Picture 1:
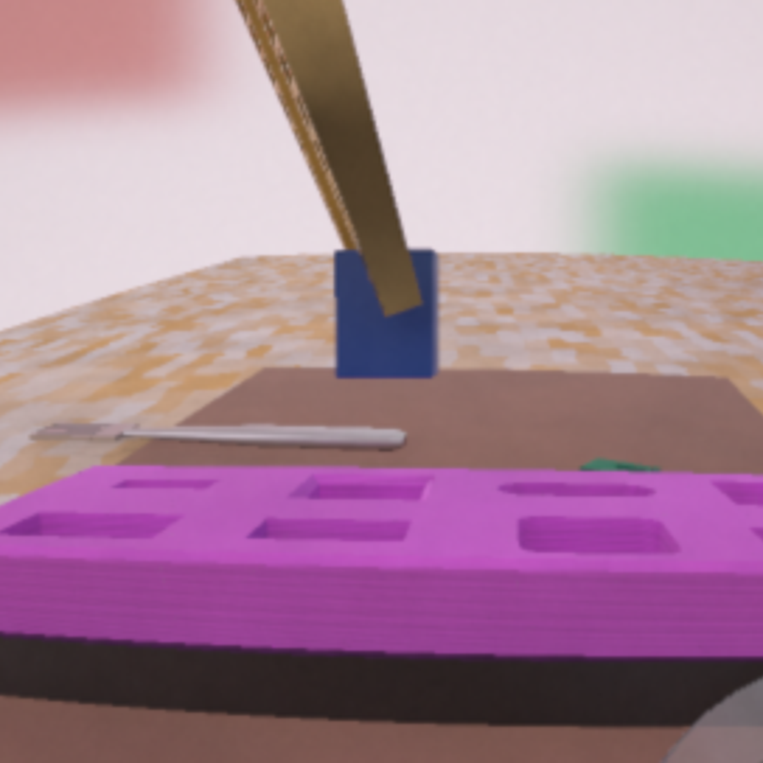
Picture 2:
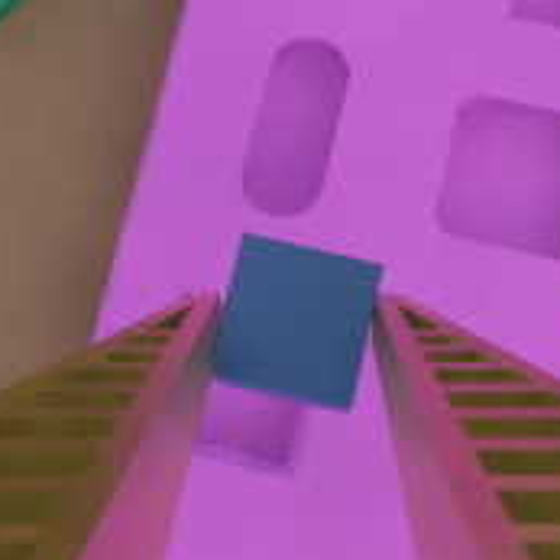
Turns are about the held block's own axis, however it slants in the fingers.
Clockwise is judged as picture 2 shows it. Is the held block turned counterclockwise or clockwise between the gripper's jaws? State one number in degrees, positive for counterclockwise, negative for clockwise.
-13
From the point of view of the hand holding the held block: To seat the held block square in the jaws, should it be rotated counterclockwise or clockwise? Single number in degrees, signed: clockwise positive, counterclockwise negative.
-13
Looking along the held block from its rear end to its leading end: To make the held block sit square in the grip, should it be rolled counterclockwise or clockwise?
Counterclockwise
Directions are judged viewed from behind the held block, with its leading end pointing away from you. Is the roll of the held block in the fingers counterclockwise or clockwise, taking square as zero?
Clockwise
